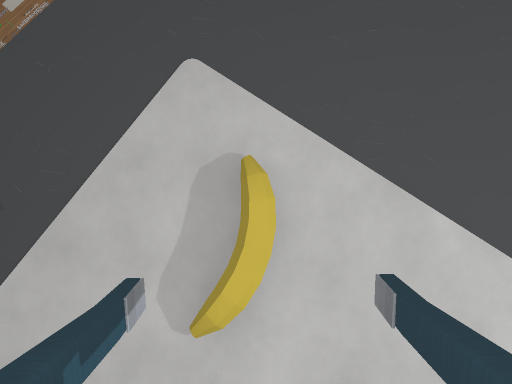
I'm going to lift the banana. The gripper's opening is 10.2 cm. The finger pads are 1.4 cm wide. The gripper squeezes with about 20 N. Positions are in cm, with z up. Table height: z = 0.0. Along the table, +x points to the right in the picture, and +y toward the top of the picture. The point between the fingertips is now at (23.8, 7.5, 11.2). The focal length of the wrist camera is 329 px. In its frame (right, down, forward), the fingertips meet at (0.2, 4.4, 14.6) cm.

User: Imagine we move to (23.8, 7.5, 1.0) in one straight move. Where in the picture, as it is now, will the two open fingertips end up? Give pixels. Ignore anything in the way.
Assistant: (191, 279) and (327, 277)

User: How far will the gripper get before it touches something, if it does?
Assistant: All the way
